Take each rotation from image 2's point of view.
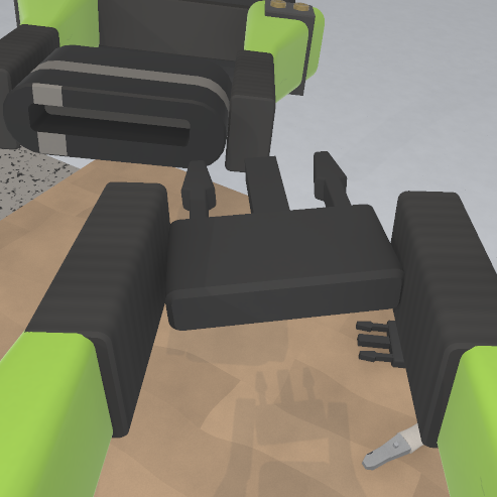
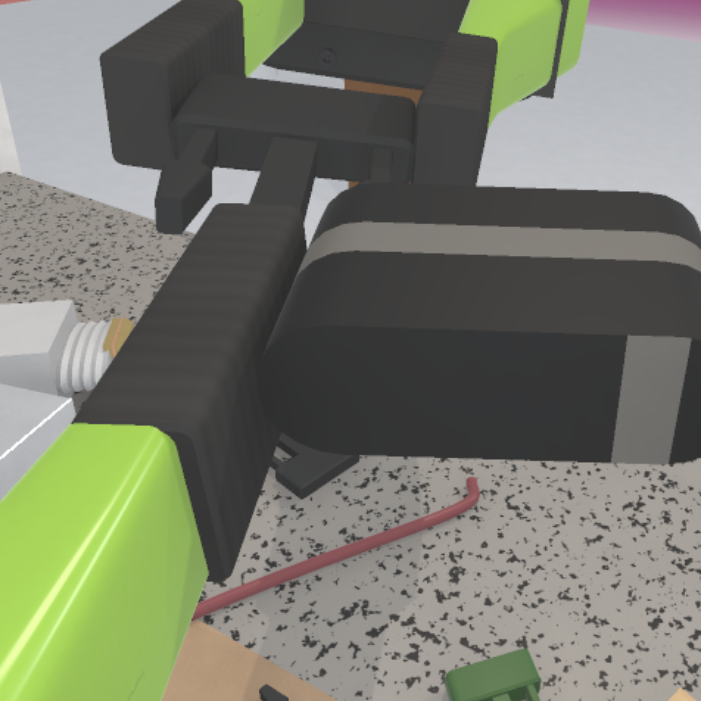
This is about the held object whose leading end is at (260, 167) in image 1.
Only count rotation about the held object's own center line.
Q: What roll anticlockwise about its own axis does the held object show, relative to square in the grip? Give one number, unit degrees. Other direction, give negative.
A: -2
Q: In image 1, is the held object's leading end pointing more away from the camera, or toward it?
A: Away
